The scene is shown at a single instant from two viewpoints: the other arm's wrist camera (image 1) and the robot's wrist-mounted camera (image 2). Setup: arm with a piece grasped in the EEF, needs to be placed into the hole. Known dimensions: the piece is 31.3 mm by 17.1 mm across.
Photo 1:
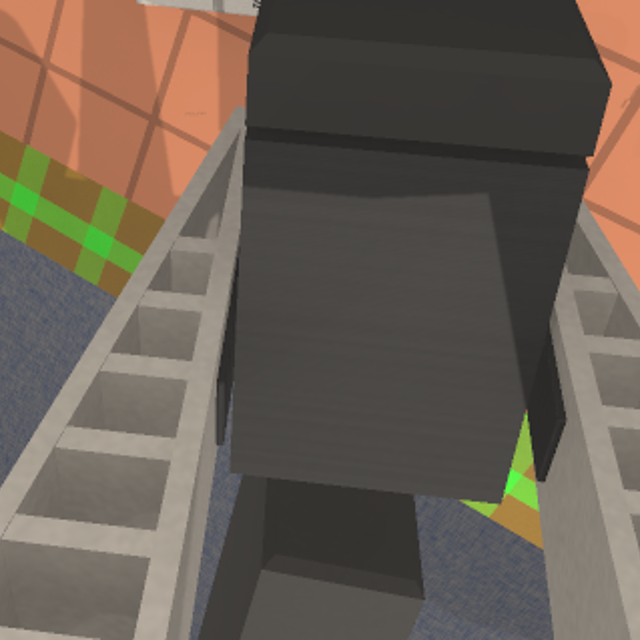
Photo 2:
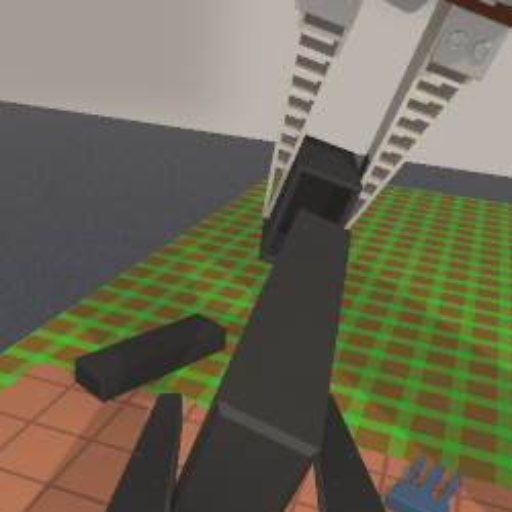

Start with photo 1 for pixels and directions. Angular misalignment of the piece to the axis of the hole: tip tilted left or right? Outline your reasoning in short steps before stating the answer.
Tip at (343, 459)
30 mm back along its center line: (288, 618)
If it were straight, that would be at (322, 614)
The difference has a component of 32.9 px left
At about 7.73 px/mm, that's 32.9 / 7.73 = 4.3 mm
Its rear end leans asin(4.3 / 30) = 8° that way, so its tip points right
Final answer: right
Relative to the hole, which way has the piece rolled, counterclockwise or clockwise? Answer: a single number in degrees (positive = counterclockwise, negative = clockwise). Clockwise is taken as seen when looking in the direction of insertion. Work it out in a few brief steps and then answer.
Across its tip, its midline runs from (280, 447) to (405, 470)
Matched to the hole, that would run from (280, 445) to (405, 472)
So it's rolled about 2° clockwise
Final answer: -2
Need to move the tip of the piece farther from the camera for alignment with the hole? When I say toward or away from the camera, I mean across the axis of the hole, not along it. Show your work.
Photo 1: tip at (343, 459), hole at (364, 340)
Photo 2: tip at (305, 261), hole at (309, 225)
Let g be the gap along the axis, d the offset away from photo 1's camera, and s the offset to the right in photo 1
s ≈ -0.6 mm
In photo 1 it looks 13.7 mm out along the axis: 0.74 g - 0.68 d = 13.7
In photo 2 it looks 11.2 mm out along the axis: 0.4 g + 0.87 d + 0.3 s = 11.2
Solving: g = 21.5 mm, d = 3.2 mm
Final answer: no
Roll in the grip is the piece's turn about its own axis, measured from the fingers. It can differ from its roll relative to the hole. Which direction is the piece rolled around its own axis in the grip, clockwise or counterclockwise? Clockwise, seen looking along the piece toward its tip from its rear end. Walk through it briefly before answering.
Across its tip, its midline runs from (280, 447) to (405, 470)
Square in the fingers, that would run from (286, 429) to (402, 489)
So it's rolled about 23° clockwise
Final answer: clockwise
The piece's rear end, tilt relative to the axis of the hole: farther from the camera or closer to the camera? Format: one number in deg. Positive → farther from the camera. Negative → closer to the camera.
-3
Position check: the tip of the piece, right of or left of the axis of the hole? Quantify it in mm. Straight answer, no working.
left, 0.6 mm
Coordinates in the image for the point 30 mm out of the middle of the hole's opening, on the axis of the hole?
(338, 530)
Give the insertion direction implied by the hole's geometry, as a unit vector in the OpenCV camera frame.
[0.03, -0.85, -0.52]
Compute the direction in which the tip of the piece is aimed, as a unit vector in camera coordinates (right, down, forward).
[0.18, -0.85, -0.49]
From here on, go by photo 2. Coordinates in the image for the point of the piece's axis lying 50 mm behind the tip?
(282, 334)
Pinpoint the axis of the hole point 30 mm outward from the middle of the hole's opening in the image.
(310, 265)
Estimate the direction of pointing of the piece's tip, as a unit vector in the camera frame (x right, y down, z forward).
[0.19, -0.33, 0.92]
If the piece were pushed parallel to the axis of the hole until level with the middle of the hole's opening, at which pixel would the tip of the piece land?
(304, 233)
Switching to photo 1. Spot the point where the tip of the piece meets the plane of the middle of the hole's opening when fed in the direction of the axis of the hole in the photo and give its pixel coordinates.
(361, 318)
